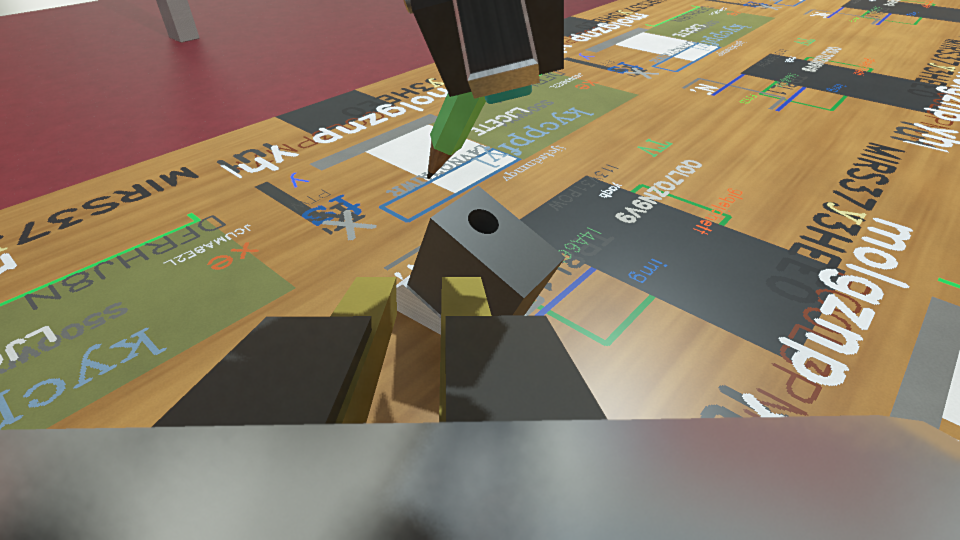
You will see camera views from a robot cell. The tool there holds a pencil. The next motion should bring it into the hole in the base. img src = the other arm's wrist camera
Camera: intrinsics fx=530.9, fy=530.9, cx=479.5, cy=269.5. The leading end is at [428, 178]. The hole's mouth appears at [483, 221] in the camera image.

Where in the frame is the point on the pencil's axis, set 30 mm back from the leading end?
[456, 119]
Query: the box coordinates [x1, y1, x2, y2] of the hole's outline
[467, 209, 498, 234]
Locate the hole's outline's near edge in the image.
[479, 232]
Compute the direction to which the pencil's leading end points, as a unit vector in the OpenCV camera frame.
[-0.36, 0.45, 0.82]
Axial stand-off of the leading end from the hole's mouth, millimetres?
6.9 mm
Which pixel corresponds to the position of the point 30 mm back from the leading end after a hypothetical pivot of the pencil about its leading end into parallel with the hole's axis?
[450, 108]
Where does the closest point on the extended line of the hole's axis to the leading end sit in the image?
[489, 208]
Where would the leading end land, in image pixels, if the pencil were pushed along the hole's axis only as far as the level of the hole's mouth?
[424, 191]
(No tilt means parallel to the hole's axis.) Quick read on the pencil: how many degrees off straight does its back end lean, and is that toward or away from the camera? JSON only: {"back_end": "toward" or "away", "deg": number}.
{"back_end": "toward", "deg": 7}
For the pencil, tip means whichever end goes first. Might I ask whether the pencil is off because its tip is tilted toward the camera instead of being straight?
No
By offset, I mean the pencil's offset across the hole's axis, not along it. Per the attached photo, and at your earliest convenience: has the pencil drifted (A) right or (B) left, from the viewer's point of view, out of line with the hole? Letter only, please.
B
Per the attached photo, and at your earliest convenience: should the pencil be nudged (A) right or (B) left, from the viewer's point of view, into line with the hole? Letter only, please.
A
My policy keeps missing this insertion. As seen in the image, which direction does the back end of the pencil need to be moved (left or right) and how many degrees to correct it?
Left, 6 degrees
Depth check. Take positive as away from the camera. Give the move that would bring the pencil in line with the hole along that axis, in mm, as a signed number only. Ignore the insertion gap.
-2.7
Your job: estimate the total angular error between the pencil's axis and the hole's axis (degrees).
9 degrees
